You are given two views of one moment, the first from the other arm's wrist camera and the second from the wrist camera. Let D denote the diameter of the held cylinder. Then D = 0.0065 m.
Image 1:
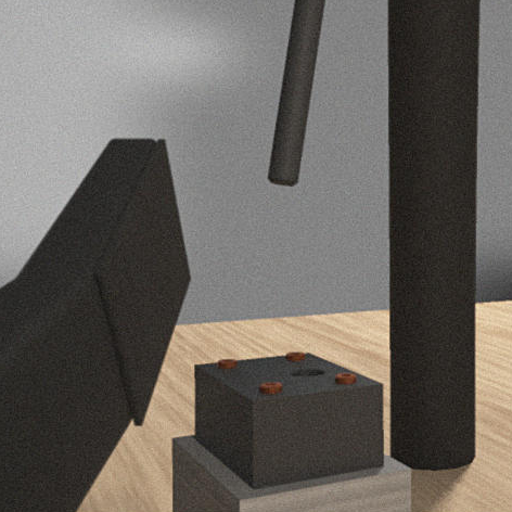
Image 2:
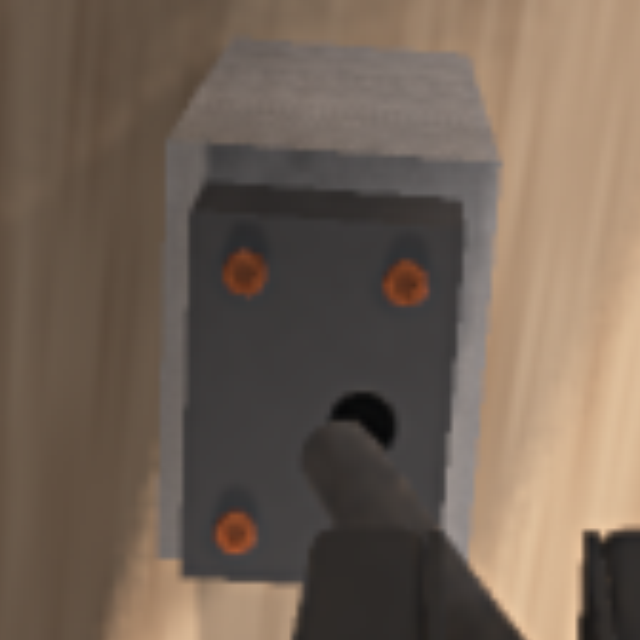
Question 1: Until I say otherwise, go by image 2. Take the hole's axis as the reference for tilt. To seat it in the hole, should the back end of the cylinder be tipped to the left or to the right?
left
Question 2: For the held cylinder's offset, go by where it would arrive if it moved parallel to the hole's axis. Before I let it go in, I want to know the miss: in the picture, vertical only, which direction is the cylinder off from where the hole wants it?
Up
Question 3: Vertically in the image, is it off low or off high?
High
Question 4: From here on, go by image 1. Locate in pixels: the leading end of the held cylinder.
(282, 184)
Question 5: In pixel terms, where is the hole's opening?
(307, 372)
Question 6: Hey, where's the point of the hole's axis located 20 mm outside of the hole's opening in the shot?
(306, 276)
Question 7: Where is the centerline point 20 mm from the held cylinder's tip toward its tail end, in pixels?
(296, 92)
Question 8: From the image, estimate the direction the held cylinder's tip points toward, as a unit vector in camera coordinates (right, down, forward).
[-0.13, 0.98, -0.12]
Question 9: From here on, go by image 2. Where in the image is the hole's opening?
(361, 425)
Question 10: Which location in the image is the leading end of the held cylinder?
(338, 458)
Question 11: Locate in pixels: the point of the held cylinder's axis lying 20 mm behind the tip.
(384, 527)
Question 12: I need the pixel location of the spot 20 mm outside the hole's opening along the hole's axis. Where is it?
(359, 487)
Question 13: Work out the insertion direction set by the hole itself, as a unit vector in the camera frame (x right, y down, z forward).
[0.00, -0.38, 0.93]
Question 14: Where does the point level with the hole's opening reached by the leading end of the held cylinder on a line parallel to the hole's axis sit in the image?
(347, 341)
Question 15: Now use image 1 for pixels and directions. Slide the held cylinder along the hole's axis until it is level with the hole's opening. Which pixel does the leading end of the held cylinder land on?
(283, 366)
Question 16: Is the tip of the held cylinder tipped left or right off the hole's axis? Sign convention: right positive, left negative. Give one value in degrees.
-9
